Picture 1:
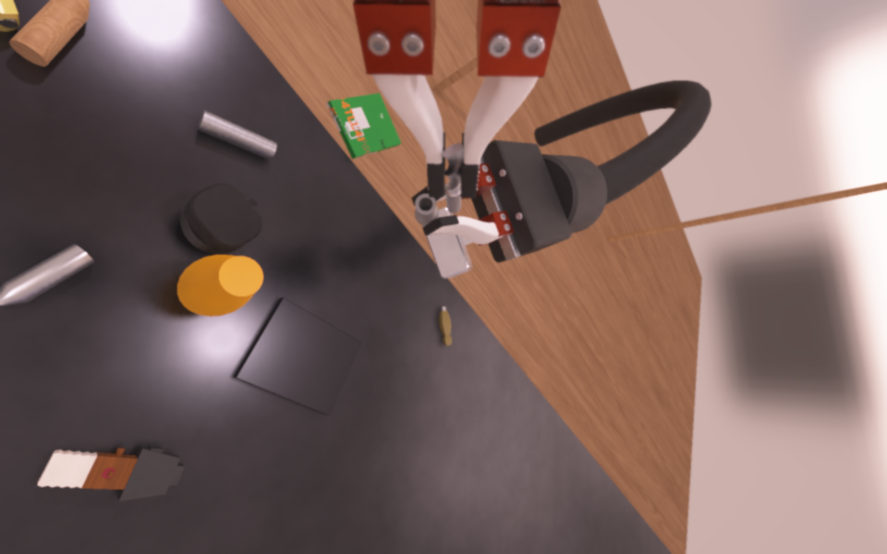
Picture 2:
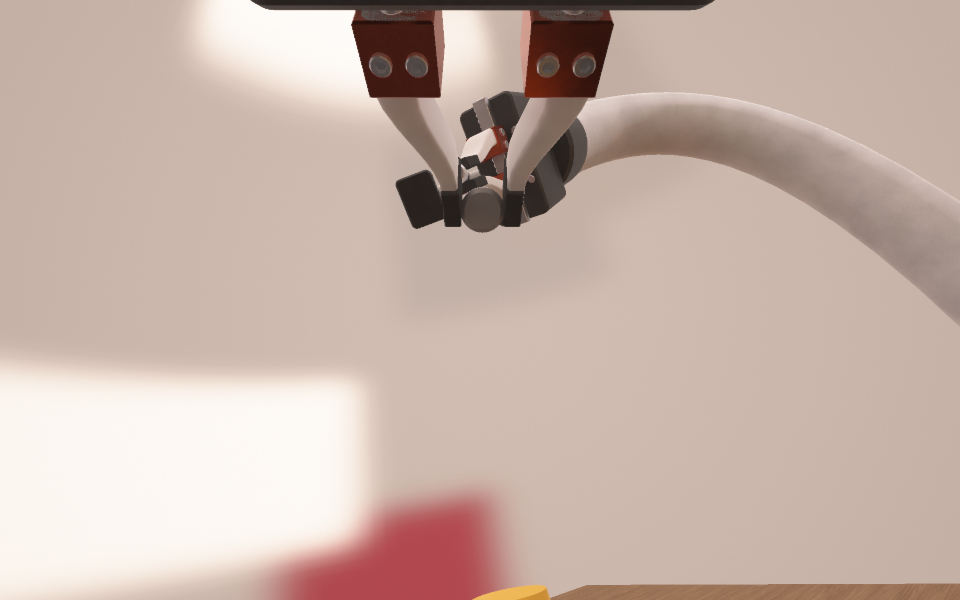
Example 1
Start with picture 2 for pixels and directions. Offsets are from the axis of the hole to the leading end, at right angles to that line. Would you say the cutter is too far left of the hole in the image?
Yes
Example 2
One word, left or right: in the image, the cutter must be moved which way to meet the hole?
right
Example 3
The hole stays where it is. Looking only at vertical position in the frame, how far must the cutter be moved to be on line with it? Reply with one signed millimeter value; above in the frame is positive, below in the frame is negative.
-12 mm
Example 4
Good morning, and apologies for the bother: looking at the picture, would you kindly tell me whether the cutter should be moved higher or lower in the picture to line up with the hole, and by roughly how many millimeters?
Lower, by 12 mm
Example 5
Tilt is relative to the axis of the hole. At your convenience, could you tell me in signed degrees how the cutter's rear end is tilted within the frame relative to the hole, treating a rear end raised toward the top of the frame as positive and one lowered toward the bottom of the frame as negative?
-2.9°
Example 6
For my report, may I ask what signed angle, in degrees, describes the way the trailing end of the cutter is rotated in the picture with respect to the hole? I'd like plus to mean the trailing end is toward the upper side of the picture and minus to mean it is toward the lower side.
-2.9°
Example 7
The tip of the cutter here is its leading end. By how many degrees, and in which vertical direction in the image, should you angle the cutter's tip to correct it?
2.9° down
